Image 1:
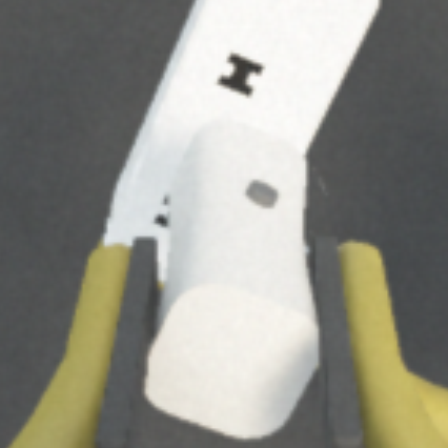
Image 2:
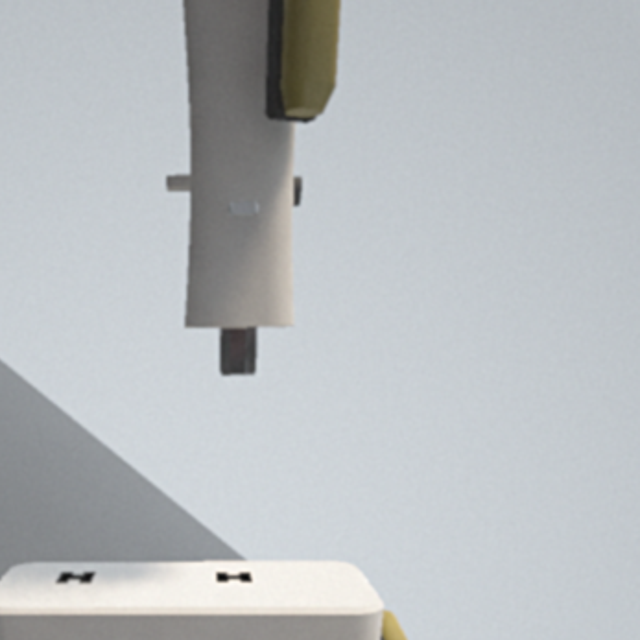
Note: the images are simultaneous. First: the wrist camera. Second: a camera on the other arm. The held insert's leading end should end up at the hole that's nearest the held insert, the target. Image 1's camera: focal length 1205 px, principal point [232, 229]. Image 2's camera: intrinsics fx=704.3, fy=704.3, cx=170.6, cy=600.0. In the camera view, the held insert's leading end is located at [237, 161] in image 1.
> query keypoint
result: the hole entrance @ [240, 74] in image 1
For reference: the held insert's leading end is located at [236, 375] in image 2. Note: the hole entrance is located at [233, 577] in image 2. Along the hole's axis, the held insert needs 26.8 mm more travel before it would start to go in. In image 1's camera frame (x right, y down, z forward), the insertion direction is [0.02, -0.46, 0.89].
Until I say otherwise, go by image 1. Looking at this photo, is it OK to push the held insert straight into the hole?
Yes. It's lined up and straight, so guide it straight in.
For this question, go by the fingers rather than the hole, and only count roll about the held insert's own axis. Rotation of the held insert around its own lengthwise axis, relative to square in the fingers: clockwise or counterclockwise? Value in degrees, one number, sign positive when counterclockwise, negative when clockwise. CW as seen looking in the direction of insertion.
-24
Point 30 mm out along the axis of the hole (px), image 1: [237, 173]
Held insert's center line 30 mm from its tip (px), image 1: [233, 303]
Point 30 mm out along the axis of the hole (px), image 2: [237, 348]
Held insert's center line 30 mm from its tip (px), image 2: [241, 91]
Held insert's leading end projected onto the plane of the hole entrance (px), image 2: [233, 577]
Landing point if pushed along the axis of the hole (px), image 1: [240, 75]
